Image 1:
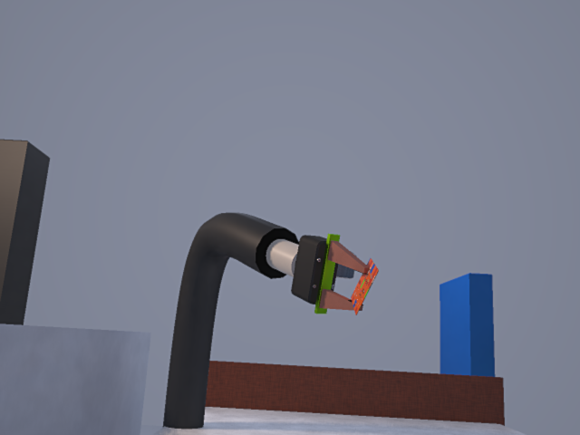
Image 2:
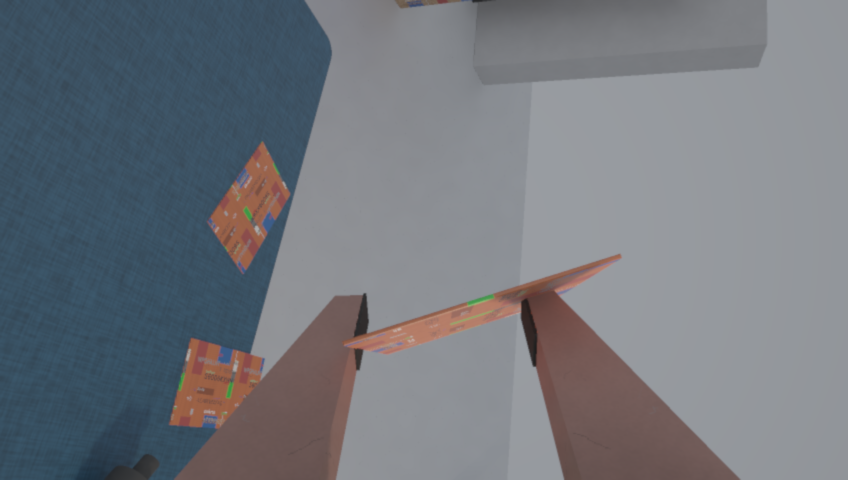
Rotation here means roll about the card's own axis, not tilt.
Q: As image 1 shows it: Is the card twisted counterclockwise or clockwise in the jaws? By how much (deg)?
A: clockwise, 16°
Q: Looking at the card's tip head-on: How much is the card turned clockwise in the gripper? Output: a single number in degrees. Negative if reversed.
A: +16
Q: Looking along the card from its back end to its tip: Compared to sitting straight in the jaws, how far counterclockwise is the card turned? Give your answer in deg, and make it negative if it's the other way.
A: +16
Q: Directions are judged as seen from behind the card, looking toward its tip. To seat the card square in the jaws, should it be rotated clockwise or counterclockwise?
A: clockwise
